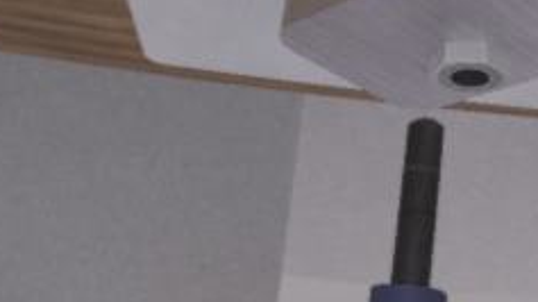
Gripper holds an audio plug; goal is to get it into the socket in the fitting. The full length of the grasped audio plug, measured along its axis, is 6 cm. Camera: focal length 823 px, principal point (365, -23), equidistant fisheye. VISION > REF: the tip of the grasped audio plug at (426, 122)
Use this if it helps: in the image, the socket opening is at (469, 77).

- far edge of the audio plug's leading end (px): (426, 128)
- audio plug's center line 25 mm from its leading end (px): (412, 262)
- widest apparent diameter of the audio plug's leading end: 26 px
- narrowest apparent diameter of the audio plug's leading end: 10 px
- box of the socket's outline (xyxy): [449, 69, 489, 86]
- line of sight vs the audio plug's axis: 66°
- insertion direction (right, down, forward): [0.09, -0.84, 0.54]
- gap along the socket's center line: 8 mm
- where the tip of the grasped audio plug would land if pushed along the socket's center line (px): (429, 80)
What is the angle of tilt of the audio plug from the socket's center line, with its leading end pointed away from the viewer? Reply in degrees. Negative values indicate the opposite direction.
+1
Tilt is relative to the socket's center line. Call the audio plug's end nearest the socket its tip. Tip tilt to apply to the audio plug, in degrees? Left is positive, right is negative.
+2°
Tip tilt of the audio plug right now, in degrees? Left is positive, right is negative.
-2°
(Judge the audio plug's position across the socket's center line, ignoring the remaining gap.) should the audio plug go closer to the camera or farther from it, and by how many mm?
closer to the camera, 2 mm
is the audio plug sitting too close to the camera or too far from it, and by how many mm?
too far from the camera, 2 mm
